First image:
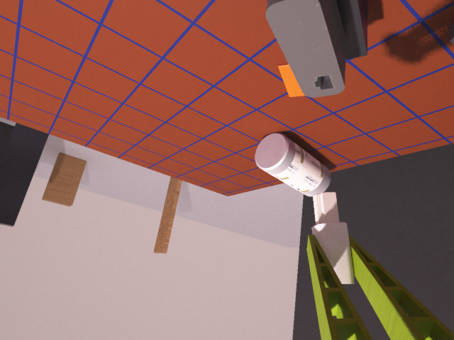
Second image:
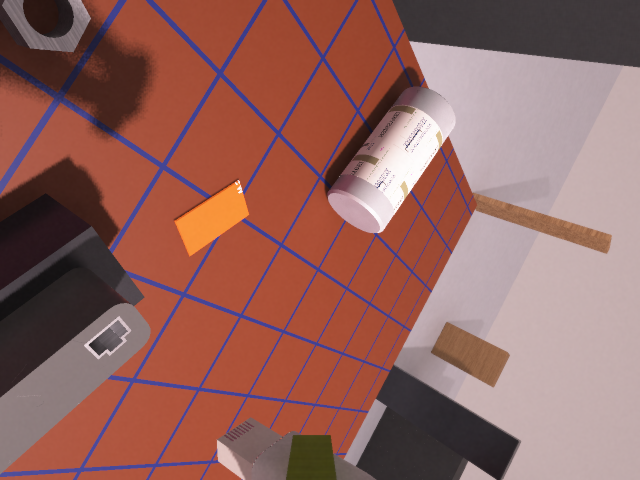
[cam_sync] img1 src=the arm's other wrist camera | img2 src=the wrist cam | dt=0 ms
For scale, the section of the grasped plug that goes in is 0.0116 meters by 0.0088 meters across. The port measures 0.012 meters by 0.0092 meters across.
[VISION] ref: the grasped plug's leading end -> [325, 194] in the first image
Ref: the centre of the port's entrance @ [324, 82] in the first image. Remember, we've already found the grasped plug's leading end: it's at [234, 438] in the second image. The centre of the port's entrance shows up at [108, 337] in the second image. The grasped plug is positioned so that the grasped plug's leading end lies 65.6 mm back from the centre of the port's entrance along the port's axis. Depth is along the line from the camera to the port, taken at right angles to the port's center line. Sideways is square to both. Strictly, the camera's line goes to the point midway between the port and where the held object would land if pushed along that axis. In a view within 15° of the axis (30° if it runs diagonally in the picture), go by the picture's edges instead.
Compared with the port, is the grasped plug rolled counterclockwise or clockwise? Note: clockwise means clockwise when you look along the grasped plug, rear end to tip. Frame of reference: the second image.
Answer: Clockwise
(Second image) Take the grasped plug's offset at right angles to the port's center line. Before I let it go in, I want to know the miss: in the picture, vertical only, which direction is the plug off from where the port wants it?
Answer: Up
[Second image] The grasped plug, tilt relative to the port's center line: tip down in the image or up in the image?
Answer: Down
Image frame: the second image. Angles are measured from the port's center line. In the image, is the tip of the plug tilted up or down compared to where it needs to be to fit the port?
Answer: down
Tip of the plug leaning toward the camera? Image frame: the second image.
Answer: No
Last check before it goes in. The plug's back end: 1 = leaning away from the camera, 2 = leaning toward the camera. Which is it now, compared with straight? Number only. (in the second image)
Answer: 2
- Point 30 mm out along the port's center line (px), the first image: [322, 129]
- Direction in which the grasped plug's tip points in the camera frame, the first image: [-0.02, -0.95, 0.32]
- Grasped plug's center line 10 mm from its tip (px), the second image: [260, 455]
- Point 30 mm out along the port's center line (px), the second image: [154, 383]
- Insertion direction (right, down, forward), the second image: [-0.74, -0.35, 0.57]
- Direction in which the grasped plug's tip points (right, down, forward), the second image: [-0.77, -0.18, 0.61]
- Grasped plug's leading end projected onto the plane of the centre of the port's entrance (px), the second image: [114, 325]
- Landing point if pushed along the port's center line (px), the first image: [330, 85]
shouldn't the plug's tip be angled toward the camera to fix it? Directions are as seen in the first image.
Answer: no
